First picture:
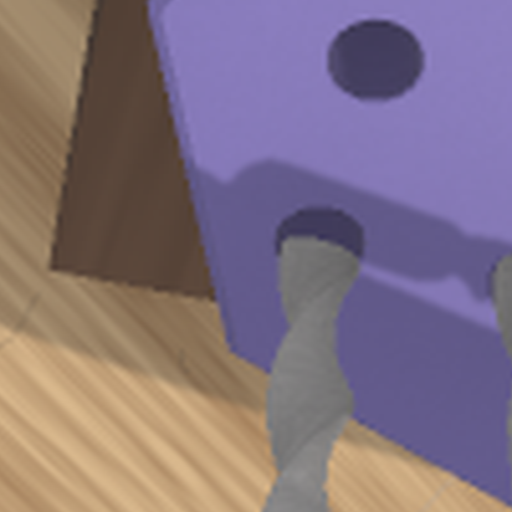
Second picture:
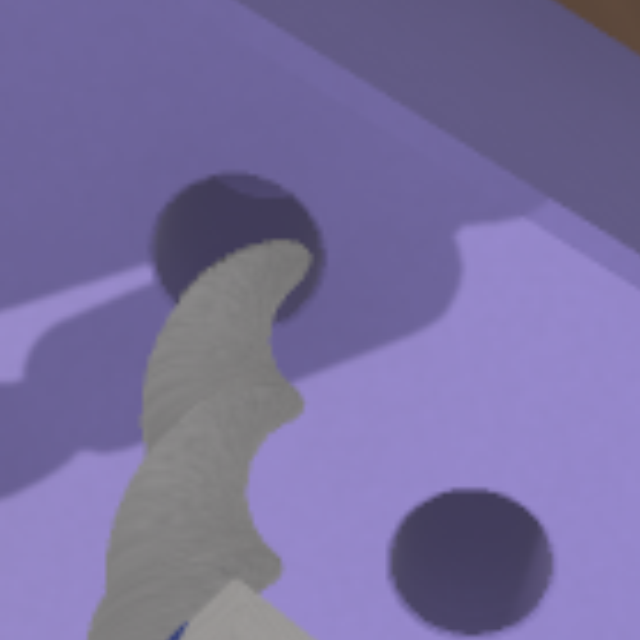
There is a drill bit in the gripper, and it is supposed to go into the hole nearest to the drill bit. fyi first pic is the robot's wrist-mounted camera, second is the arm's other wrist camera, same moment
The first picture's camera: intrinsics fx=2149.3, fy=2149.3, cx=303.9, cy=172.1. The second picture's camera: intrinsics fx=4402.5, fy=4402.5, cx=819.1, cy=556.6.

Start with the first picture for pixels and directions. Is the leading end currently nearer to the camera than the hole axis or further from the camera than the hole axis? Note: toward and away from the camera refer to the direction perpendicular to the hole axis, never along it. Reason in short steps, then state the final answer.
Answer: The first picture: leading end at [320, 254], hole at [320, 245]
The second picture: leading end at [243, 284], hole at [237, 255]
Let g be the gap along the axis, d the offset away from the first picture's camera, and s the offset to the right in the first picture
s ≈ 0.0 mm
In the first picture it looks 0.9 mm out along the axis: 0.6 g + 0.8 d = 0.9
In the second picture it looks 1.3 mm out along the axis: 0.38 g - 0.44 d + 0.81 s = 1.3
Solving: g = 2.5 mm, d = -0.8 mm
So: Nearer
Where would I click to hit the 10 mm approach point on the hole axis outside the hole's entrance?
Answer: [319, 315]
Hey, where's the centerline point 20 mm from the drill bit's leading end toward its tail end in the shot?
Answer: [310, 405]
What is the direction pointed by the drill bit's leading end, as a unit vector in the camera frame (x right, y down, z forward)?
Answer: [0.05, -0.57, 0.82]
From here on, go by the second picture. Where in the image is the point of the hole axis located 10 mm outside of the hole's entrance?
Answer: [218, 336]
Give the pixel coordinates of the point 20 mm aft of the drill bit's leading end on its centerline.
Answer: [215, 445]
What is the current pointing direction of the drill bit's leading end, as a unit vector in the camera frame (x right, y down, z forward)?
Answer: [-0.06, -0.40, 0.91]
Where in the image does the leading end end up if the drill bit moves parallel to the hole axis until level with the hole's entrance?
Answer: [247, 265]
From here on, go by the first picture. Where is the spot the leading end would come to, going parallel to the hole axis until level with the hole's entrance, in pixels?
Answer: [320, 238]
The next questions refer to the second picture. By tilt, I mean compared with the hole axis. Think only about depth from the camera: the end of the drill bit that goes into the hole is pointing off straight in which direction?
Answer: Away from the camera
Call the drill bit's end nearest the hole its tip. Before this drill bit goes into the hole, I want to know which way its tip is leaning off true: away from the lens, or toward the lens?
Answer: Away from the lens
